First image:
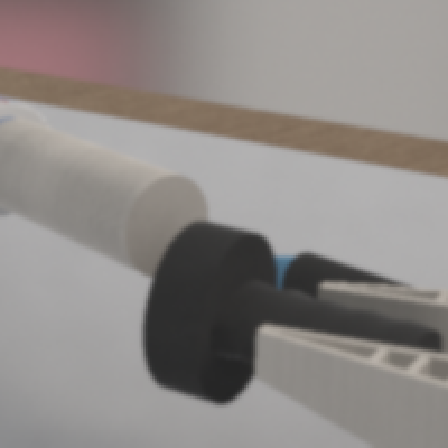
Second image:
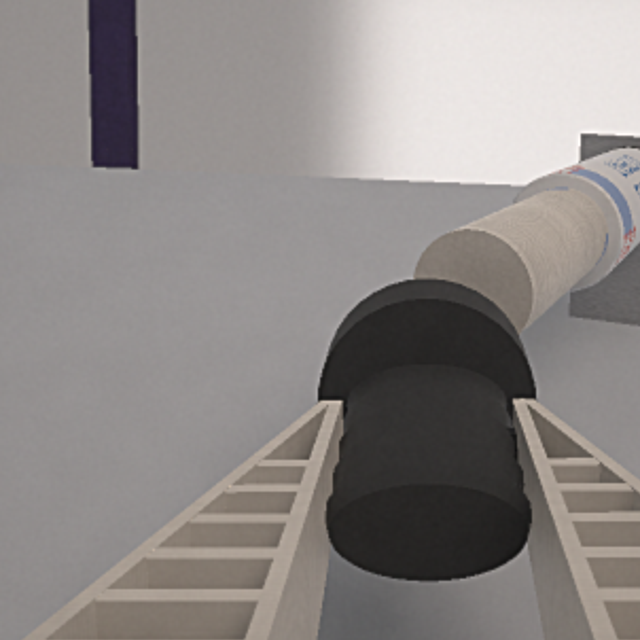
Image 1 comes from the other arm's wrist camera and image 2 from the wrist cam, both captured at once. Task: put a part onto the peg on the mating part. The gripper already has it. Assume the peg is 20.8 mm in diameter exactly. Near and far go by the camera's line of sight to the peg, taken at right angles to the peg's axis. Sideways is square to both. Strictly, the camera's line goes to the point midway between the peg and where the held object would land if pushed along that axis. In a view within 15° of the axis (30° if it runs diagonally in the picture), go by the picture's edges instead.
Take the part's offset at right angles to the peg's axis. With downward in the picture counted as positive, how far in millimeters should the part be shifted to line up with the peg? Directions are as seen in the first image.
-12 mm

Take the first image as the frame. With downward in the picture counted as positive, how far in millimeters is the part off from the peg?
+12 mm

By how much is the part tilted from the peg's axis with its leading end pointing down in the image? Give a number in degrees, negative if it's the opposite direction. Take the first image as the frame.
8

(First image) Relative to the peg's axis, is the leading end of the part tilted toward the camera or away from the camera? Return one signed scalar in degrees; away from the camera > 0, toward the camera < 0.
-20

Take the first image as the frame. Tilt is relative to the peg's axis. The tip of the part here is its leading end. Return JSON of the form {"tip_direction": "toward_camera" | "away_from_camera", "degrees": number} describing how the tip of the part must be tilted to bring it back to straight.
{"tip_direction": "away_from_camera", "degrees": 20}

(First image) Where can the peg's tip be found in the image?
(167, 226)

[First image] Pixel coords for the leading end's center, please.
(185, 303)

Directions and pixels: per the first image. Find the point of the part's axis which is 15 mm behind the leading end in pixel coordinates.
(255, 321)

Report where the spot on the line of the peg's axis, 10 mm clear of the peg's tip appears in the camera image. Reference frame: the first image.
(198, 239)

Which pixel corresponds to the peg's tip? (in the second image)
(471, 291)

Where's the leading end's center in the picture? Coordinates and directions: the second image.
(426, 375)

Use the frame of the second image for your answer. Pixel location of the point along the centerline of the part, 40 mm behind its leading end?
(427, 498)

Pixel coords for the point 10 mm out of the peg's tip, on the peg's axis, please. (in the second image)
(450, 305)

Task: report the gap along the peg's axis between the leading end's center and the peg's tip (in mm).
11 mm

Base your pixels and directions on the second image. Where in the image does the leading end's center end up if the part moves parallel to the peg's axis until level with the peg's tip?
(450, 356)

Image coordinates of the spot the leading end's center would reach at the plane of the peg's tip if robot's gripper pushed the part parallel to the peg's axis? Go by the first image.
(152, 286)
